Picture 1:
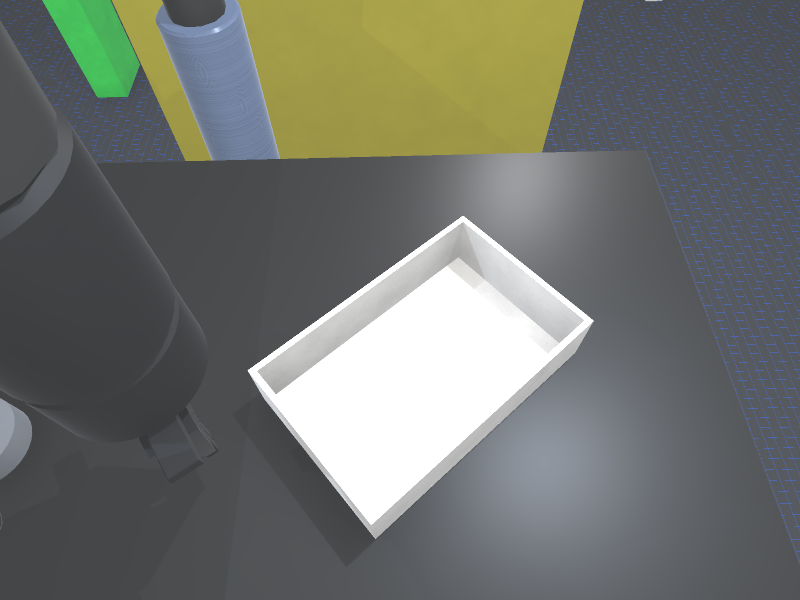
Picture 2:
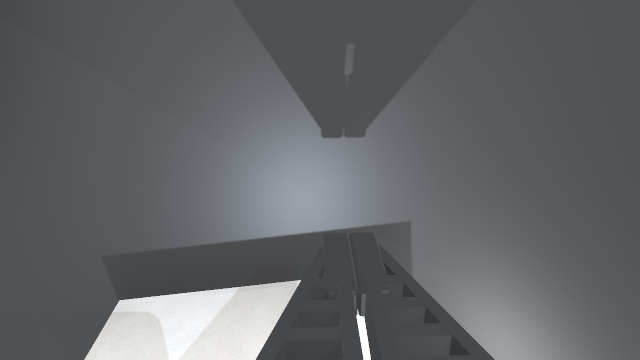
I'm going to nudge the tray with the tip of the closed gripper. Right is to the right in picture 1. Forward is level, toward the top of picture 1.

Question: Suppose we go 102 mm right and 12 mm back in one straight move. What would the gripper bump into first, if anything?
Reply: The tray
